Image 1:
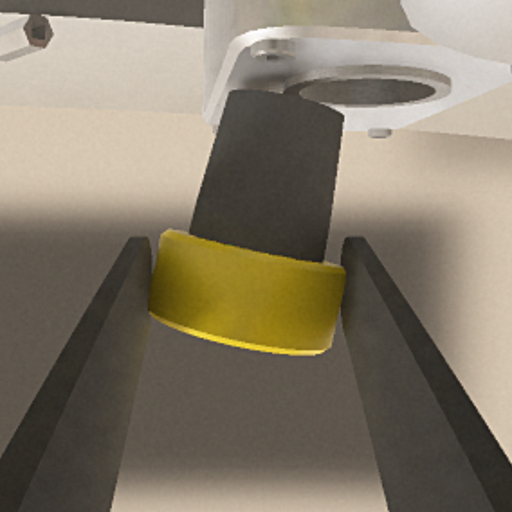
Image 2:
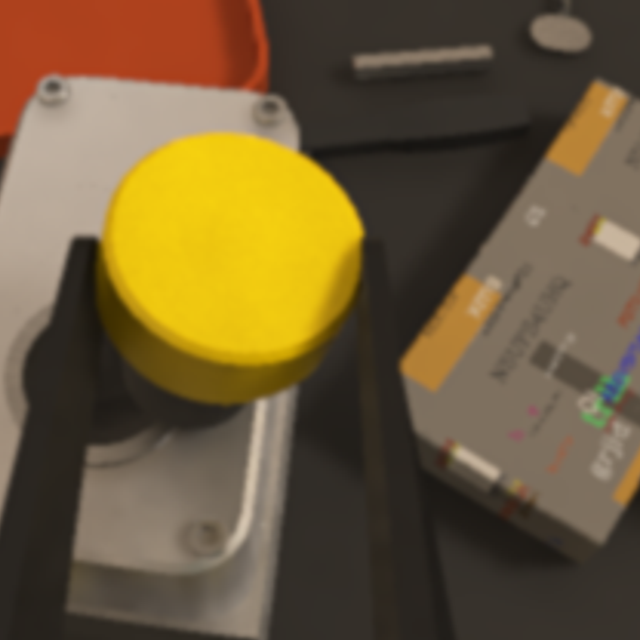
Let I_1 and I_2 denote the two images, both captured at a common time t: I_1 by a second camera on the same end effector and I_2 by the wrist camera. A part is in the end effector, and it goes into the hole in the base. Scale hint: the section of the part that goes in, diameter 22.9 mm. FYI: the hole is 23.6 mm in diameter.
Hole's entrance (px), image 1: (367, 93)
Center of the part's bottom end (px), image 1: (286, 105)
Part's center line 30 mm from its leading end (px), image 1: (249, 277)
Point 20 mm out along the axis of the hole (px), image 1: (369, 209)
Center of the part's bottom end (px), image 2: (190, 366)
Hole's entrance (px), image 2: (98, 373)
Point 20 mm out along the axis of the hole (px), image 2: (78, 317)
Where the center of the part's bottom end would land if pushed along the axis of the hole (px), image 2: (191, 372)
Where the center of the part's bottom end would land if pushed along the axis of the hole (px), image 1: (286, 92)
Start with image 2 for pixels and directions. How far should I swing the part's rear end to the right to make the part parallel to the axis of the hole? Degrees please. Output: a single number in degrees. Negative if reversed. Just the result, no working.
-11.9
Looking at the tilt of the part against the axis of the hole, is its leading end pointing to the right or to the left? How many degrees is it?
Left, 11.9°
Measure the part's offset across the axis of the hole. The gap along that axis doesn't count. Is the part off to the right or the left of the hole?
It's off to the right.
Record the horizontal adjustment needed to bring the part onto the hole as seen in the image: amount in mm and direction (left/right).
13.5 mm left
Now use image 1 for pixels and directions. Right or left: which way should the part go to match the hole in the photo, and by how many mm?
Right, 13.9 mm
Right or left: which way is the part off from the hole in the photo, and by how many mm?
Left, 13.9 mm
